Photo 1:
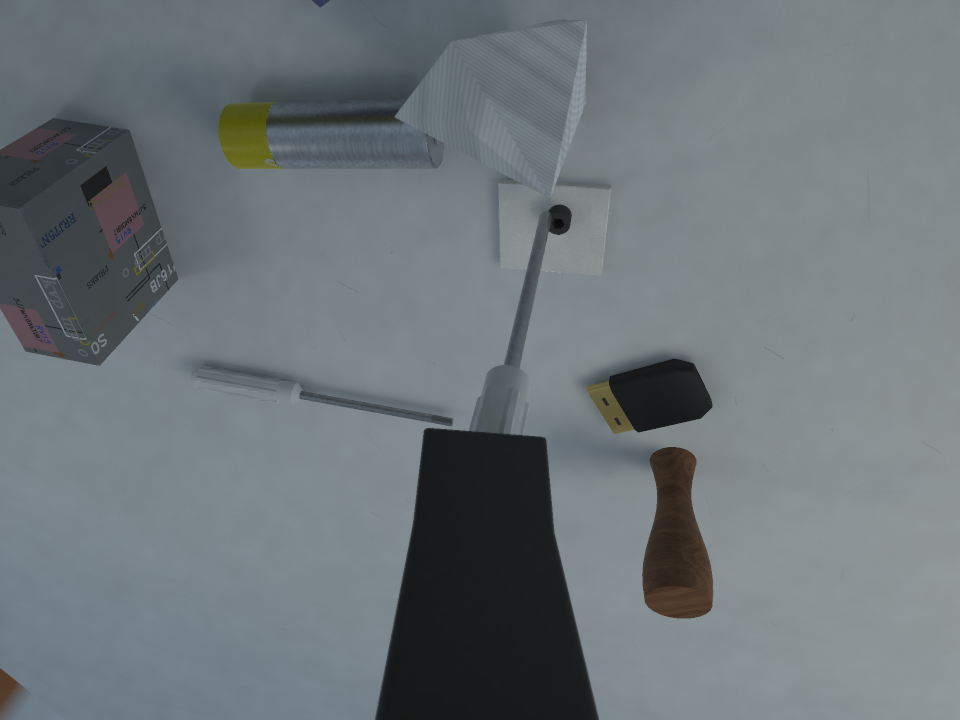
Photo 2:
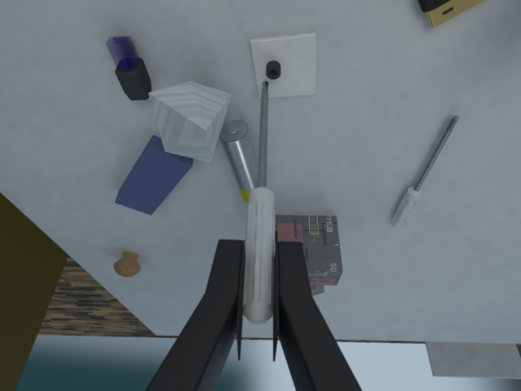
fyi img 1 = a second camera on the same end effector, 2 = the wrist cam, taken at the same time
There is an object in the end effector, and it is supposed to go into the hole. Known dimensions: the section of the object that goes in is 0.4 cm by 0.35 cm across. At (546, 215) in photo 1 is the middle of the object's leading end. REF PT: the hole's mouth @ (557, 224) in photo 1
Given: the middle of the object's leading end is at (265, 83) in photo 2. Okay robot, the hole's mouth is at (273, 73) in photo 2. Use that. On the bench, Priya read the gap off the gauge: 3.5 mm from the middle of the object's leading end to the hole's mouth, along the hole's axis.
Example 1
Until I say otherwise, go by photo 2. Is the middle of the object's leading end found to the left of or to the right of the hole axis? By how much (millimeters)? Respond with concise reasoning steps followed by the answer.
Tip at (265, 83), hole at (273, 73)
Gap along the axis ≈ 3.5 mm
Pushed straight in, it lands at (265, 79)
Its miss has a component of 7.8 px to the left
Scale that way ≈ 1.76 px/mm
Offset = 7.8 / 1.76 = 4.4 mm
=> 4.4 mm left
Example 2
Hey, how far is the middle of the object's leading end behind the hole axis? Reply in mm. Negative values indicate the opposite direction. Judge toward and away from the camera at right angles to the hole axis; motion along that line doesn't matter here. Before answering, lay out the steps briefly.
Photo 2: tip at (265, 83), hole at (273, 73)
Photo 1: tip at (546, 215), hole at (557, 224)
Let g be the gap along the axis, d the offset away from photo 2's camera, and s the offset to the right in photo 2
s ≈ -4.4 mm
In photo 2 it looks 5.5 mm out along the axis: 0.57 g + 0.82 d + 0.02 s = 5.5
In photo 1 it looks -4.4 mm across the axis (right is positive): -1.0 d = -4.4
Solving: g = 3.5 mm, d = 4.4 mm
=> 4.4
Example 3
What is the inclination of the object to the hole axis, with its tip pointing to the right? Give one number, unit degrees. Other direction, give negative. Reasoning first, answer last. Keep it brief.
Tip at (265, 83)
50 mm back along its center line: (263, 147)
If it were straight, that would be at (262, 147)
The difference has a component of 0.4 px to the right
At about 2.08 px/mm, that's 0.4 / 2.08 = 0.2 mm
Its back end leans asin(0.2 / 50) = 0° that way
=> 0
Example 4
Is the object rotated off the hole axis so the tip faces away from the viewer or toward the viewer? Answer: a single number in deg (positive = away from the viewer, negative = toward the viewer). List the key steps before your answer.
If it were straight, the object would be seen about 36° from end-on
It's seen about 36° from end-on
Its back end leans 36 - 36 = 0°
=> 0
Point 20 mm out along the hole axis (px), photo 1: (551, 256)
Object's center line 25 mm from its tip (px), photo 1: (536, 258)
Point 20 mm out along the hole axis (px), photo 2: (273, 95)
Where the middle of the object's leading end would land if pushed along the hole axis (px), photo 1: (547, 210)
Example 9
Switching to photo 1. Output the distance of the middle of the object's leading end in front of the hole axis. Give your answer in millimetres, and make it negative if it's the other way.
4.4
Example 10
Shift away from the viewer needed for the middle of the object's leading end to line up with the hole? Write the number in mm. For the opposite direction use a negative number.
4.4
